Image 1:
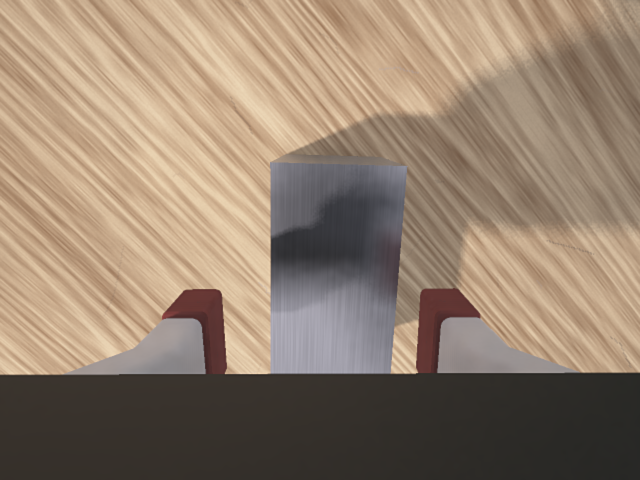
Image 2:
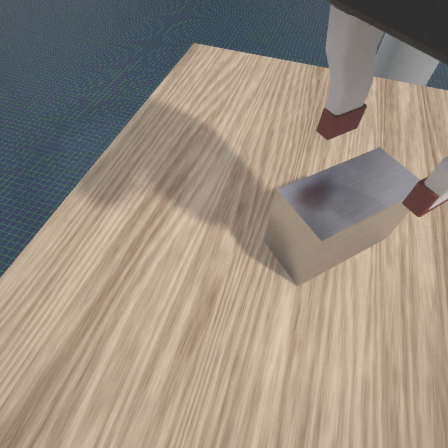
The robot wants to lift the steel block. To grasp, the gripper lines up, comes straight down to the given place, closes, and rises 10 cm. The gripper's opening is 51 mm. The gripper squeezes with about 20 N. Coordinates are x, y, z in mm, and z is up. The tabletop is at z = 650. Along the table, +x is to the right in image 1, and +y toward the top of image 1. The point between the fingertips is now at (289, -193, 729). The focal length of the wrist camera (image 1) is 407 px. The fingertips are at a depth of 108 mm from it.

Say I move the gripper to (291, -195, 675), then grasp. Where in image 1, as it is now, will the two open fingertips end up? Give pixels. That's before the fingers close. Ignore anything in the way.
(261, 272) and (390, 271)

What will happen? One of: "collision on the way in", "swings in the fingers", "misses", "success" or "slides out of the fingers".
success

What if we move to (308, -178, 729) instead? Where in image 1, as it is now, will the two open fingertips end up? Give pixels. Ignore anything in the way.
(295, 276) and (495, 276)

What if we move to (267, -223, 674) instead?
(207, 335) and (331, 334)

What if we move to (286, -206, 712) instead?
(229, 342) and (392, 342)

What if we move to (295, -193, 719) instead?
(256, 314) and (432, 313)
